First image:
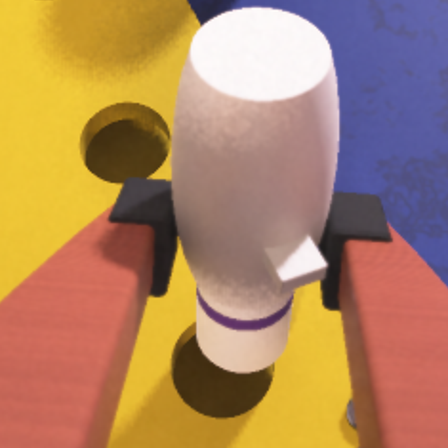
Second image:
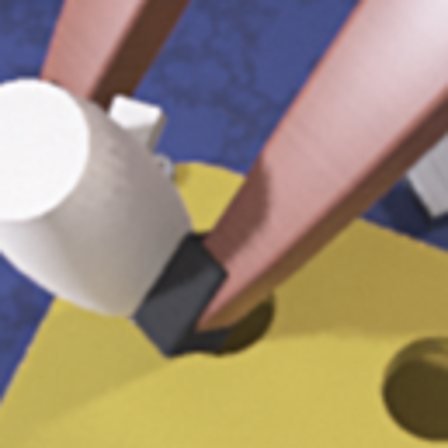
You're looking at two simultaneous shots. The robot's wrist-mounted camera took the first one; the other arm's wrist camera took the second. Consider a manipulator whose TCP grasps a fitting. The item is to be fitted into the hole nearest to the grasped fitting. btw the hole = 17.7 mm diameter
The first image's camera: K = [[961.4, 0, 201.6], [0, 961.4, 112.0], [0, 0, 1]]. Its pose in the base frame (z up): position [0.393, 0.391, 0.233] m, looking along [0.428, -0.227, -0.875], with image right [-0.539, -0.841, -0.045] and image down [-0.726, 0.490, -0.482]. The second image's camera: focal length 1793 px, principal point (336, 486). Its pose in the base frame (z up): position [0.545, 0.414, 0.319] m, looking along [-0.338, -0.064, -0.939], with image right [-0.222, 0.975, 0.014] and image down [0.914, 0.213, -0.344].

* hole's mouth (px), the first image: (222, 364)
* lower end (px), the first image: (242, 333)
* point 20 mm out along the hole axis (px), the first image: (218, 331)
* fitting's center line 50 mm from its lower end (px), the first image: (255, 125)
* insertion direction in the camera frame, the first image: [0.04, 0.48, 0.87]
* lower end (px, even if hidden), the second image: (182, 296)
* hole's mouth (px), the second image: (219, 304)
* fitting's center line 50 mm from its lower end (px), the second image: (59, 186)
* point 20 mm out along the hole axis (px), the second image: (212, 243)
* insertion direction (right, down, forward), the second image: [-0.01, 0.34, 0.94]
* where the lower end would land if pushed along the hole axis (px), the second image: (183, 307)
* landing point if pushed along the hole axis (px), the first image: (242, 340)
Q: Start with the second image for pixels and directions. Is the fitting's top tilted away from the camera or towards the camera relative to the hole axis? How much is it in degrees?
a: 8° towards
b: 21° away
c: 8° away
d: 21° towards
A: a
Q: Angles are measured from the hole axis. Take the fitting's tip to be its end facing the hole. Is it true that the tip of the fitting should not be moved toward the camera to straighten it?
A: No
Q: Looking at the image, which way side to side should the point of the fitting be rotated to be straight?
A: Left
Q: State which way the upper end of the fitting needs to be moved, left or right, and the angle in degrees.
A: Right, 15 degrees
